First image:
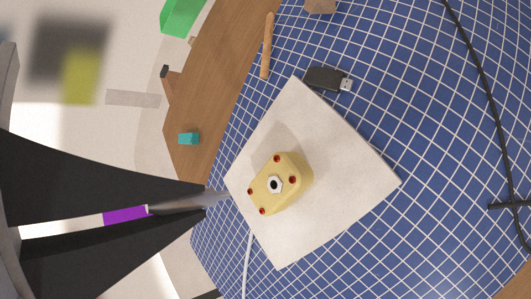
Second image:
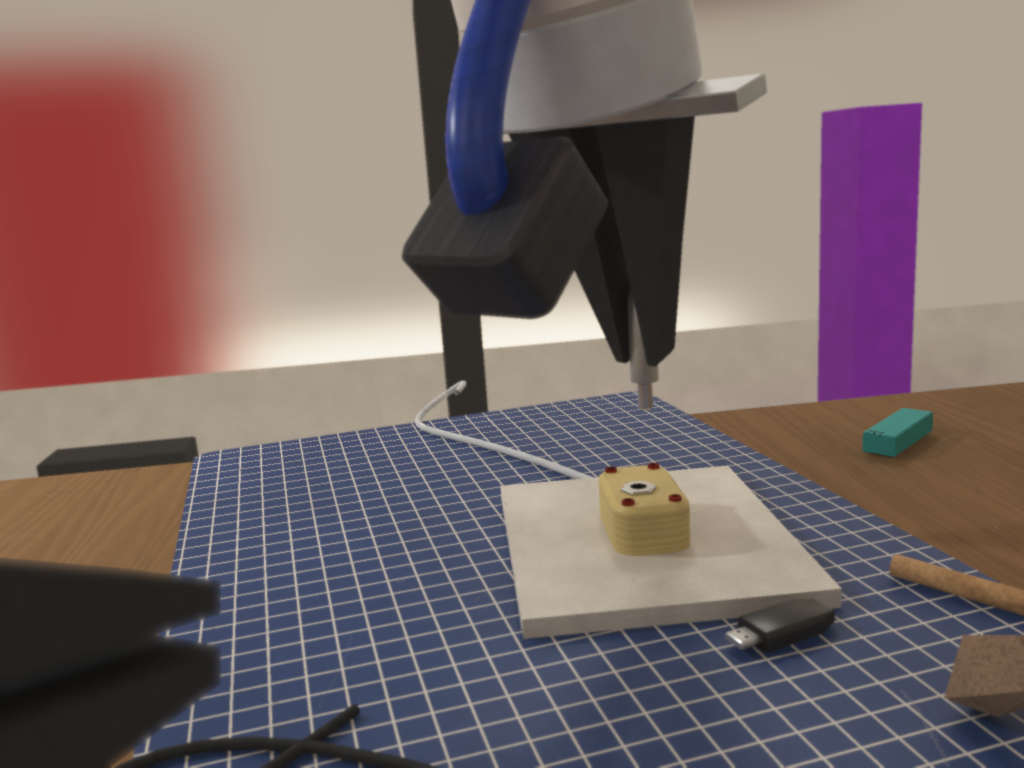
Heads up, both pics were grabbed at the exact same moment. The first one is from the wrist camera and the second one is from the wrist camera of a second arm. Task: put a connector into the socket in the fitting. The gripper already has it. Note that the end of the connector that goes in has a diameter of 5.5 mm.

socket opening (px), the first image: [273, 184]
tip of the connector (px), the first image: [228, 194]
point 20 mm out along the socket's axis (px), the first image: [250, 189]
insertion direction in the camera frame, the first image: [0.68, 0.00, 0.73]
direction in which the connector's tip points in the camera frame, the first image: [0.68, 0.00, 0.73]
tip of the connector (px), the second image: [645, 408]
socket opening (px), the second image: [638, 486]
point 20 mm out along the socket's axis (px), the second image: [636, 434]
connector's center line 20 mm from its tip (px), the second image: [643, 356]
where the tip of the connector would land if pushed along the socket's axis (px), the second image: [647, 474]
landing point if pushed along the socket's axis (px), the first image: [259, 188]
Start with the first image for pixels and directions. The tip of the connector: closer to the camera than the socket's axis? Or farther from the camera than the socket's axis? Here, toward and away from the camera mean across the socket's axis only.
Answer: farther
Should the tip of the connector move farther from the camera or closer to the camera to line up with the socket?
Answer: closer
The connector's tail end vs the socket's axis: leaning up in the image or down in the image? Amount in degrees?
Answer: 0 deg
